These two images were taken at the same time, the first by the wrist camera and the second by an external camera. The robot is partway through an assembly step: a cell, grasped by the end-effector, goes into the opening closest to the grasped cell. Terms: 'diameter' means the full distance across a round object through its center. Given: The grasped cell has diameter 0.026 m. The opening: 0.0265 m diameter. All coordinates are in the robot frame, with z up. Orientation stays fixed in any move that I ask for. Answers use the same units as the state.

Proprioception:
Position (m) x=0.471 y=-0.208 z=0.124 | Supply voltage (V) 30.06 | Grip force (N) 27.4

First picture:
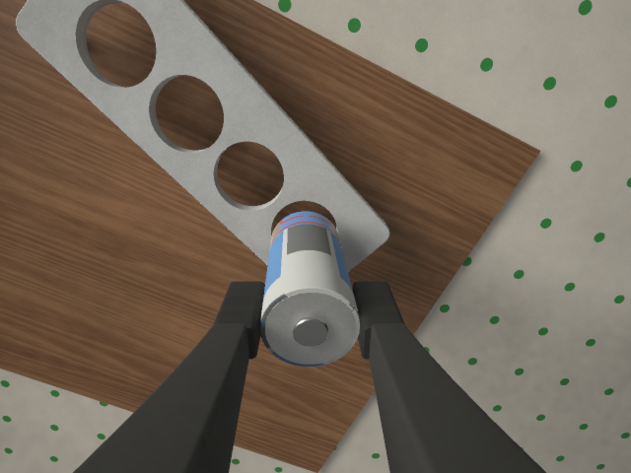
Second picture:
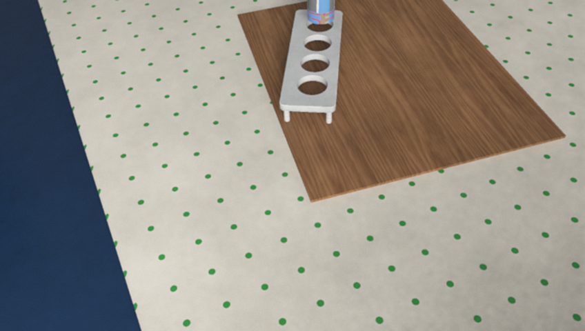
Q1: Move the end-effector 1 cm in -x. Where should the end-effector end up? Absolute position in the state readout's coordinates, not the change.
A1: x=0.461 y=-0.208 z=0.124
